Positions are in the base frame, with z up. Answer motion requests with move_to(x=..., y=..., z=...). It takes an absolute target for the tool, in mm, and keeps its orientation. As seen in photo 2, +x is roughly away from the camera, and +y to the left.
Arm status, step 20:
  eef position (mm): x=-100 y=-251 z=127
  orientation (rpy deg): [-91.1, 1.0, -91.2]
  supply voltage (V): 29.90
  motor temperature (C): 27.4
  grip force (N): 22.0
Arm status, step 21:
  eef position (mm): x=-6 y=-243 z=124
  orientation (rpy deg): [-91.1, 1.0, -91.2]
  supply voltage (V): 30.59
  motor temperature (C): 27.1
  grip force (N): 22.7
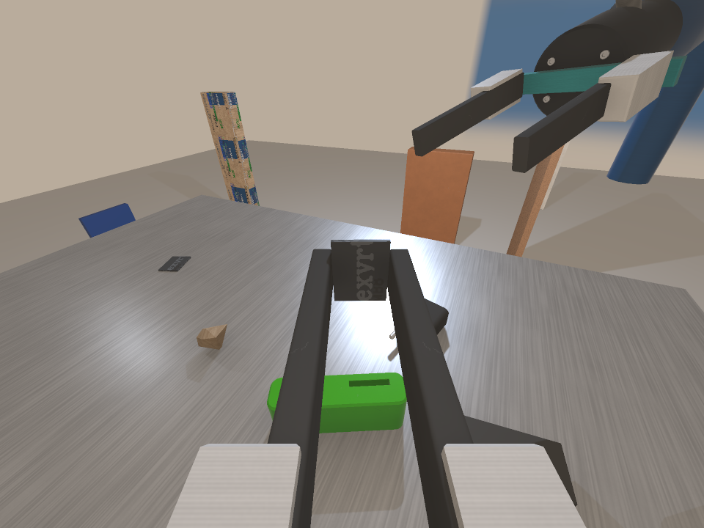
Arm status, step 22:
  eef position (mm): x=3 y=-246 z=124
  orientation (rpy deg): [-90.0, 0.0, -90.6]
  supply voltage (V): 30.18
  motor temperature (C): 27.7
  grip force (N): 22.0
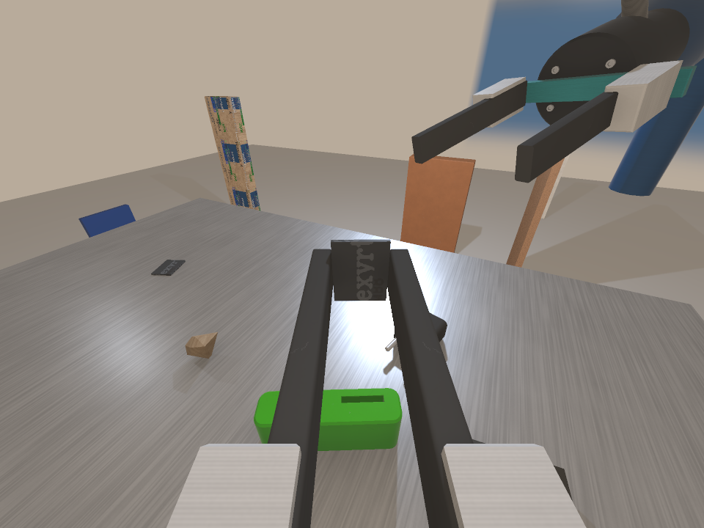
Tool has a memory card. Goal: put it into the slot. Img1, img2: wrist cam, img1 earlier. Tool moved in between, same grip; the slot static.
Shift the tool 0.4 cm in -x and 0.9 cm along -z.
move_to(x=-1, y=-246, z=115)
